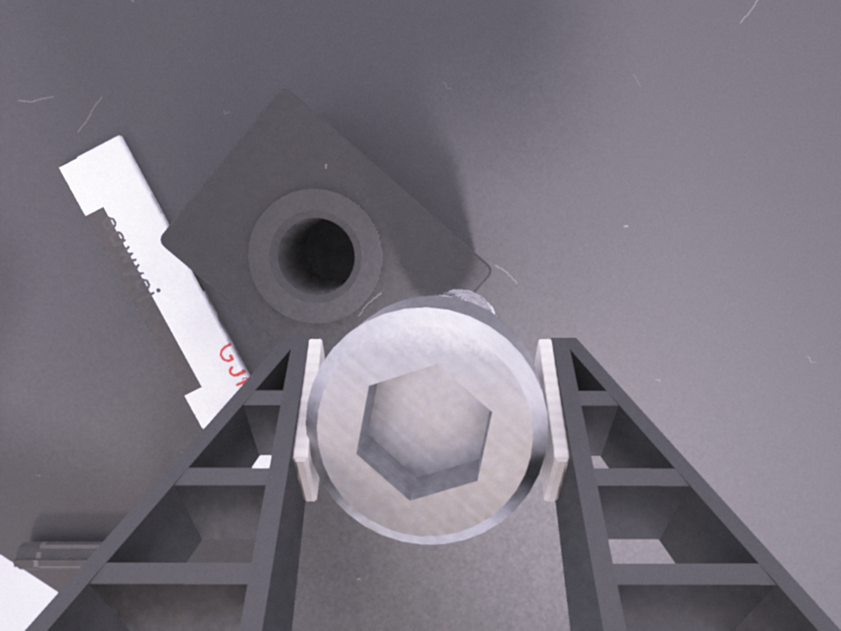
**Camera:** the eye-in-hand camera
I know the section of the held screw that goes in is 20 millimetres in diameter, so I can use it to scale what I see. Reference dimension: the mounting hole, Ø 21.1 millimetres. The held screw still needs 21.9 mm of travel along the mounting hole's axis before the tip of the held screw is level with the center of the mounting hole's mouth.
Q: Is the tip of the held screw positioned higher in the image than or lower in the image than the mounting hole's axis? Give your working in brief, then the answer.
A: Tip at [459, 328], mounting hole at [315, 256]
Gap along the axis ≈ 21.9 mm
Pushed straight in, it lands at [455, 317]
Its miss has a component of 60.2 px down in the image
Scale that way ≈ 3.67 px/mm
Offset = 60.2 / 3.67 = 16.4 mm
Answer: Lower

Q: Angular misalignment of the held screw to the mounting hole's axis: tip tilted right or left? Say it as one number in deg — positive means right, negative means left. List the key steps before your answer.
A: Tip at [459, 328]
50 mm back along its center line: [444, 371]
If it were straight, that would be at [473, 370]
The difference has a component of 28.7 px left
At about 5.72 px/mm, that's 28.7 / 5.72 = 5.0 mm
Its tail end leans asin(5.0 / 50) = 6° that way, so its tip points right
Answer: 6

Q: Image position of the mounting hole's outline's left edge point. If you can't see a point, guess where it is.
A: [276, 256]

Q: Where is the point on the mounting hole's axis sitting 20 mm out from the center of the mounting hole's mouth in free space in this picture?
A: [303, 260]

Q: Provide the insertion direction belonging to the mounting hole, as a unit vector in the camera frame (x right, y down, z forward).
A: [0.00, -0.13, 0.99]

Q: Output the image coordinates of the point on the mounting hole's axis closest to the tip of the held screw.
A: [301, 261]

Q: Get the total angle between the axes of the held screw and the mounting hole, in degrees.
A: 6 degrees
